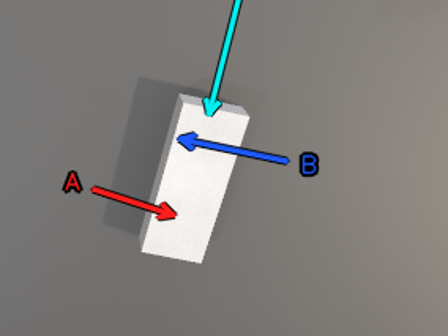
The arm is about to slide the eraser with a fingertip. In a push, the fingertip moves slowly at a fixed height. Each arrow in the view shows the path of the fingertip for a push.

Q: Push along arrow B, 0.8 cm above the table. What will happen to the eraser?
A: It slides, and turns counterclockwise by about 45° (seen from above).
